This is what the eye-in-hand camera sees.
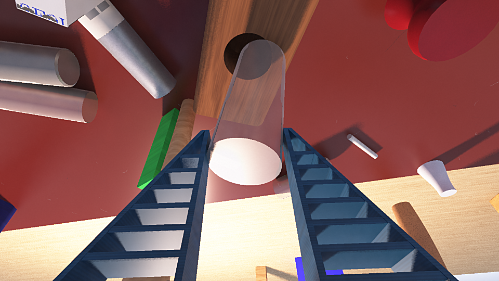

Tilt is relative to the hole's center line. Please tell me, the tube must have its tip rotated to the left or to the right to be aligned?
To the left.
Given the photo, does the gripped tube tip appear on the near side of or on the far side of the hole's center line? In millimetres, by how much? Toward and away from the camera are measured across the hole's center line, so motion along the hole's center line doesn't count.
far side, 1.6 mm
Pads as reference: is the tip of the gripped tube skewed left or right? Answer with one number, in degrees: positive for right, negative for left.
9
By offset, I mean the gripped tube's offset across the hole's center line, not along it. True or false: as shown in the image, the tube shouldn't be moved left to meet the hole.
False
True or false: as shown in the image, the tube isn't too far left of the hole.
True
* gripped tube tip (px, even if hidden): (262, 62)
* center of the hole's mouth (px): (248, 58)
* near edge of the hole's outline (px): (245, 33)
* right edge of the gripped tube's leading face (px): (283, 61)
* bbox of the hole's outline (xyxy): [223, 33, 272, 79]
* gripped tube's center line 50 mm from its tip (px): (250, 125)
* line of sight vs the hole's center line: 27°
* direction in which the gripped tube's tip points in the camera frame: [0.13, -0.72, 0.68]
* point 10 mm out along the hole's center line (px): (248, 67)
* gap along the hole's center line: 3.3 mm
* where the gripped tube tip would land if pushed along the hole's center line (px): (261, 59)
